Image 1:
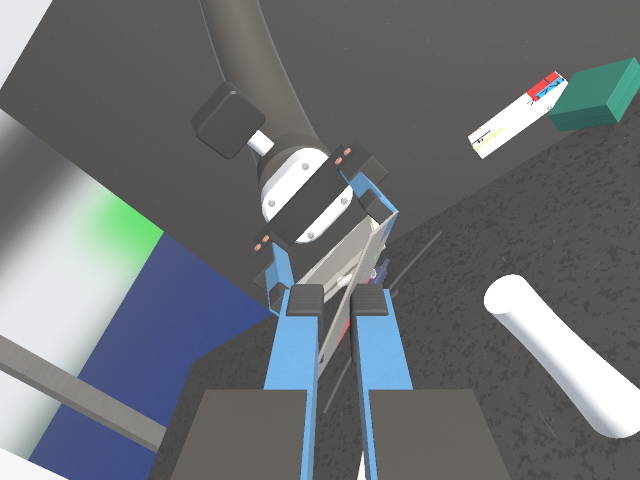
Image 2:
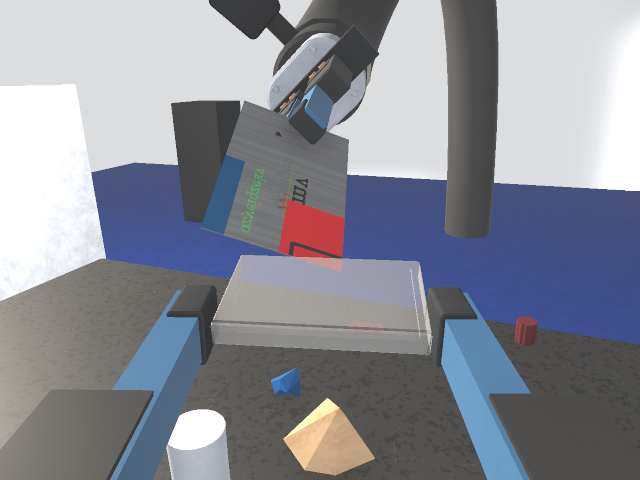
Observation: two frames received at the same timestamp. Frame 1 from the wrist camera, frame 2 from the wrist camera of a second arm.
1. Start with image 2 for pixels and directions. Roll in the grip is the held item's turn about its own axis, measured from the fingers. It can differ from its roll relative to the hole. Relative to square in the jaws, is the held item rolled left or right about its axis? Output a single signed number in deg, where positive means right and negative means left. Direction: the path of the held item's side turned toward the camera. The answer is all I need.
-23

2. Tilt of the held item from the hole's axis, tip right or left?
Right

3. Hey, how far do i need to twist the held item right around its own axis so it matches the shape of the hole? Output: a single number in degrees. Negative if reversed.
-23

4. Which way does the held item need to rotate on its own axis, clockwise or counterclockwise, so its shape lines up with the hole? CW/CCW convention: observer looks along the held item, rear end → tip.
Clockwise

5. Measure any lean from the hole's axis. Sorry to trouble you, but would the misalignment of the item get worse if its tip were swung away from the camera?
Yes

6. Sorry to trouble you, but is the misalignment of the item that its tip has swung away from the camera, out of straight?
Yes

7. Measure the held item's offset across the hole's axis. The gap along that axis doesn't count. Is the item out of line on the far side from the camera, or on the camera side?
On the far side from the camera, 6.9 mm.

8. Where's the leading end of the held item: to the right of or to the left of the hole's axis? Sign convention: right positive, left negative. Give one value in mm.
-20.2
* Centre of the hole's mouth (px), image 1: [333, 286]
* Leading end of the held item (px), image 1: [372, 269]
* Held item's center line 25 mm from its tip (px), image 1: [364, 281]
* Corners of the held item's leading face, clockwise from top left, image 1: [395, 213], [397, 214], [350, 322], [348, 321]
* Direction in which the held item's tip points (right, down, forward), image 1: [0.23, -0.13, 0.97]
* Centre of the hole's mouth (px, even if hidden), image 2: [329, 265]
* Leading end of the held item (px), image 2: [273, 250]
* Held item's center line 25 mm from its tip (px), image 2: [281, 204]
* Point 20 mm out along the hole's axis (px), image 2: [332, 237]
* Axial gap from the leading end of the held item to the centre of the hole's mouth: 12.3 mm
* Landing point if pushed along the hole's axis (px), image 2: [267, 268]
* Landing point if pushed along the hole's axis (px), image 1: [370, 258]
